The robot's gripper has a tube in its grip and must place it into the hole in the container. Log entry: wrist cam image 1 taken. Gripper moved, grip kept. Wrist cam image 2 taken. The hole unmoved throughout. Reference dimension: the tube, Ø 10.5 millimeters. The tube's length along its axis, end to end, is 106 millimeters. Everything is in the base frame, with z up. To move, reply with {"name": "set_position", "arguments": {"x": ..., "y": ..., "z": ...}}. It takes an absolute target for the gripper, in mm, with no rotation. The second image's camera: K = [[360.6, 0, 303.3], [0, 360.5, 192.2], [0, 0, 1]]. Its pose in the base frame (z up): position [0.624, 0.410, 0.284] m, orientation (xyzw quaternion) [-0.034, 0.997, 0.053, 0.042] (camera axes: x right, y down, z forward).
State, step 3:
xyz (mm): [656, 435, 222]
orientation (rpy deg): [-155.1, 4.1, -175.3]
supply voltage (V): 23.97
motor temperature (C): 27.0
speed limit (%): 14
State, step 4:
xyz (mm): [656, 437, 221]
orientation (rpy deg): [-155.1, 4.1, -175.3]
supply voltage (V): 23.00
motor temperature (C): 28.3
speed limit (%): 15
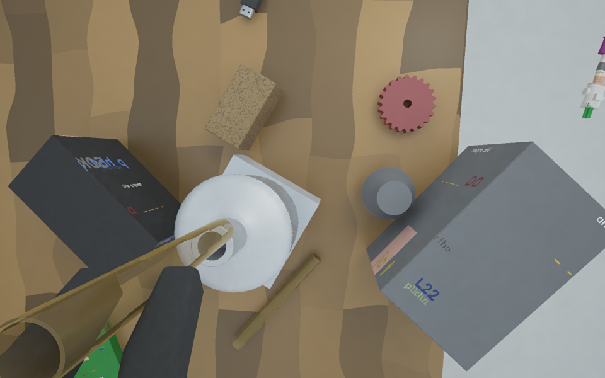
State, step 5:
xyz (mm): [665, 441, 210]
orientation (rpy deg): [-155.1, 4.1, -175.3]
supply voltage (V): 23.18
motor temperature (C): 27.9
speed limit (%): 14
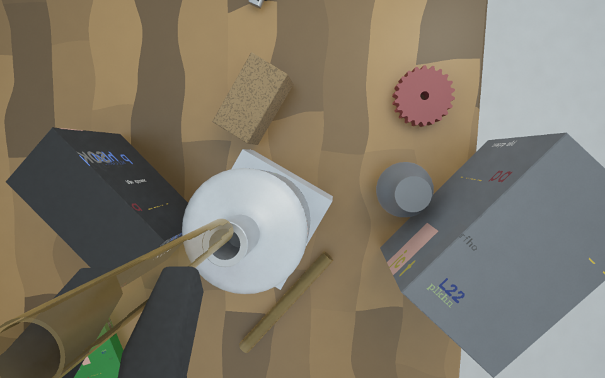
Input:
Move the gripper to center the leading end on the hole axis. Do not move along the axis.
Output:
{"name": "set_position", "arguments": {"x": 664, "y": 448, "z": 210}}
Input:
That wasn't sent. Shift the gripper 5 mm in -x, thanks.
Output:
{"name": "set_position", "arguments": {"x": 660, "y": 441, "z": 210}}
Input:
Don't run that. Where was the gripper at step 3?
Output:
[656, 435, 222]
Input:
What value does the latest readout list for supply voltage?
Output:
23.18 V
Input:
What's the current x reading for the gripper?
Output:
665 mm
